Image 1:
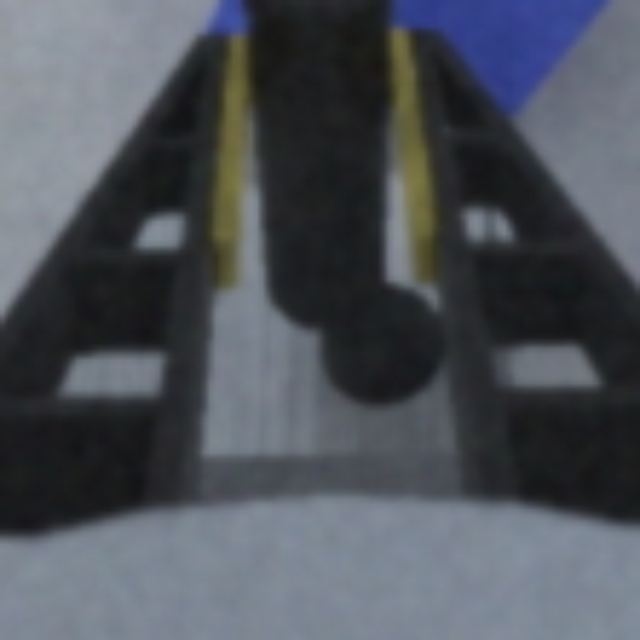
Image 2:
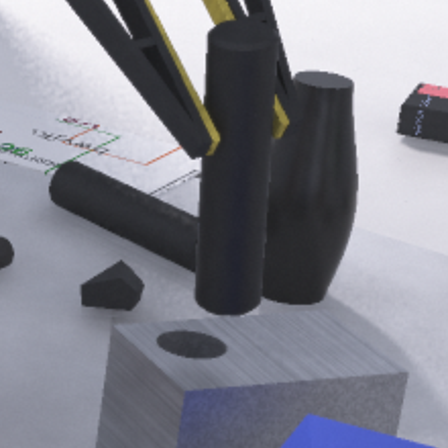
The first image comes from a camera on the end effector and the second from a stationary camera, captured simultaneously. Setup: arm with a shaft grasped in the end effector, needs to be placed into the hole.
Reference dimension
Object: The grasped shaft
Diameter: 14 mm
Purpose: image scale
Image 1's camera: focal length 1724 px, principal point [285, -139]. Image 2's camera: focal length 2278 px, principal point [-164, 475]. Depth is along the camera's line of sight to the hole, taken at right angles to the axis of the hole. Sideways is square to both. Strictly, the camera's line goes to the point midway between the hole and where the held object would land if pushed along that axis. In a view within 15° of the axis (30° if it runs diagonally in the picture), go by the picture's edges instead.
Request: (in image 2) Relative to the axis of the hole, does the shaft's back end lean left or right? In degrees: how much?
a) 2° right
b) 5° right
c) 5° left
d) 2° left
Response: c

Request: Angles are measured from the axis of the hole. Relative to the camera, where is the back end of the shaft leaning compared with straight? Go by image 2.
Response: Toward the camera

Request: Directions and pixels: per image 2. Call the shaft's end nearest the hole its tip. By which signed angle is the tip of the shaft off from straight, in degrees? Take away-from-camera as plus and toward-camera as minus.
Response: +9°

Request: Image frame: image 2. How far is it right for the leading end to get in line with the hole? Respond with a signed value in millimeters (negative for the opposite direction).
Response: -6.1

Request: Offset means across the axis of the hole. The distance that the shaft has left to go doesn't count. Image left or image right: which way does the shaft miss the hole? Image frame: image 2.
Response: Image right

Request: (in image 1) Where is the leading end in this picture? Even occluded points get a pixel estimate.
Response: [325, 280]

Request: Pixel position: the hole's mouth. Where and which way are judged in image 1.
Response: [381, 343]

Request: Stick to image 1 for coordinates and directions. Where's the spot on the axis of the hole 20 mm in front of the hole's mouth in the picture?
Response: [354, 278]

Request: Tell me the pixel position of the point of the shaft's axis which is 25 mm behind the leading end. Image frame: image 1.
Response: [322, 167]

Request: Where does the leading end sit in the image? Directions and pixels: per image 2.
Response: [227, 301]

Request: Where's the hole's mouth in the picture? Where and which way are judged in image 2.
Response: [191, 344]

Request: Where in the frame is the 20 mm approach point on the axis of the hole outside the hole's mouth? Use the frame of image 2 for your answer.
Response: [205, 257]

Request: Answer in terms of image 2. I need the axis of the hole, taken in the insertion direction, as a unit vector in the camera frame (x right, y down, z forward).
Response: [-0.07, 0.89, 0.44]

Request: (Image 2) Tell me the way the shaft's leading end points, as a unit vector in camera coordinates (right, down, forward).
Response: [0.05, 0.82, 0.57]

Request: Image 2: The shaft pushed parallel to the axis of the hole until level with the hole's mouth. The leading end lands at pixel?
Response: [220, 349]

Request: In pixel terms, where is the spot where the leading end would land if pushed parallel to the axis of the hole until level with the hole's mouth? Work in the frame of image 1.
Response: [341, 315]

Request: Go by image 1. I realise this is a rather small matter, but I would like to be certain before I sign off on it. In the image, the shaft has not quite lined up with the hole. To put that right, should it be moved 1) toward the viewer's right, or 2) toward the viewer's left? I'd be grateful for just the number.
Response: 1

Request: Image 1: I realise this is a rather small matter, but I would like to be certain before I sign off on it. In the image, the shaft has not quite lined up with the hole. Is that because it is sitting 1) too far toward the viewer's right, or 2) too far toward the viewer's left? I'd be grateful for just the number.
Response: 2
